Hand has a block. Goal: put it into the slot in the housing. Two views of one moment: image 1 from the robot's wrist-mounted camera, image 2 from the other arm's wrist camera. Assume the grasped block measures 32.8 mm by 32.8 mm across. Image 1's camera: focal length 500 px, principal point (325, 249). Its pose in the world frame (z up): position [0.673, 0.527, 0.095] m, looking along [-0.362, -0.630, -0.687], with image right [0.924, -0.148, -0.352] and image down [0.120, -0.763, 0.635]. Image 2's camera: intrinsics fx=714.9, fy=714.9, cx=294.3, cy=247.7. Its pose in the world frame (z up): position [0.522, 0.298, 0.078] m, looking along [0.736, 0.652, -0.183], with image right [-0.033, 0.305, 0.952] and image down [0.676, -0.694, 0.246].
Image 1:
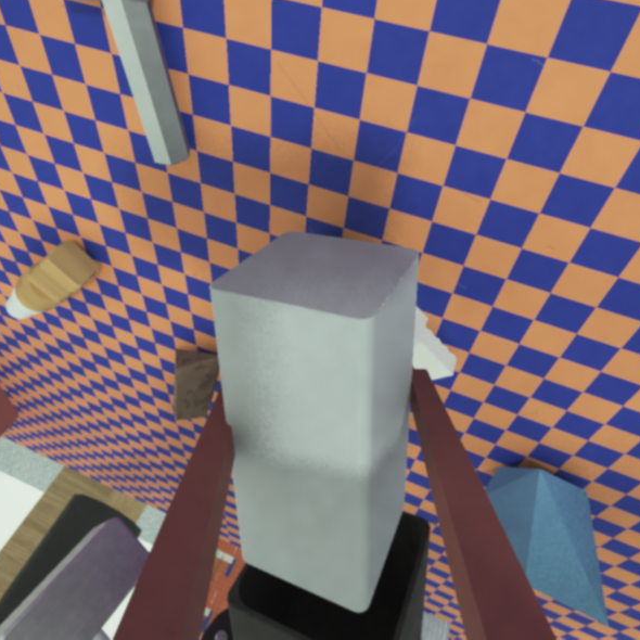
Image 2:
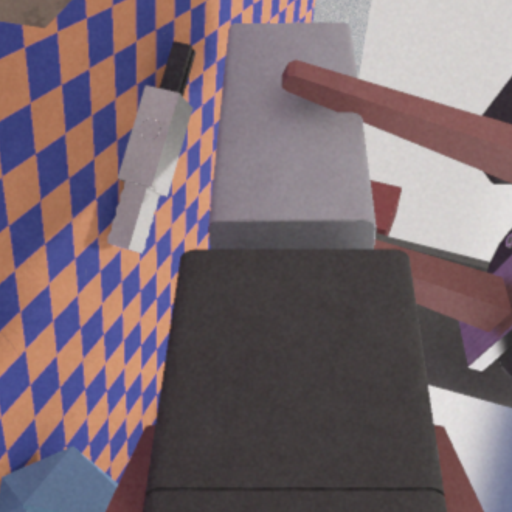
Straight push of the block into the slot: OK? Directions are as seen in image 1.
Yes. It's lined up and straight, so slide it straight in.
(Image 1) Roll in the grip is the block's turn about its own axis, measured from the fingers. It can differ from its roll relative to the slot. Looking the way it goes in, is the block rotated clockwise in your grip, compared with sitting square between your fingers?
Yes
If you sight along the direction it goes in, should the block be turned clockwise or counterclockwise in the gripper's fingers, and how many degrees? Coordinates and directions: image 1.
Counterclockwise, 25 degrees
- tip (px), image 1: (327, 528)
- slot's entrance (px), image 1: (334, 557)
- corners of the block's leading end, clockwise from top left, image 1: (299, 462), (406, 499), (365, 617), (238, 559)
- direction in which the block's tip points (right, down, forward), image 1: [0.02, 0.92, 0.39]
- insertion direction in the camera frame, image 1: [0.02, 0.92, 0.39]
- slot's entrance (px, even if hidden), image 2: (294, 318)
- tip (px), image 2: (292, 276)
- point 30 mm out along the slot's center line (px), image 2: (294, 215)
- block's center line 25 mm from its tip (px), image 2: (291, 195)
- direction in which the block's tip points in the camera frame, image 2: [0.01, 0.73, -0.68]
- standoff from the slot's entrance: 9.5 mm
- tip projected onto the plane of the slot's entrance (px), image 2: (292, 312)
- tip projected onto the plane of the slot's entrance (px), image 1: (328, 553)
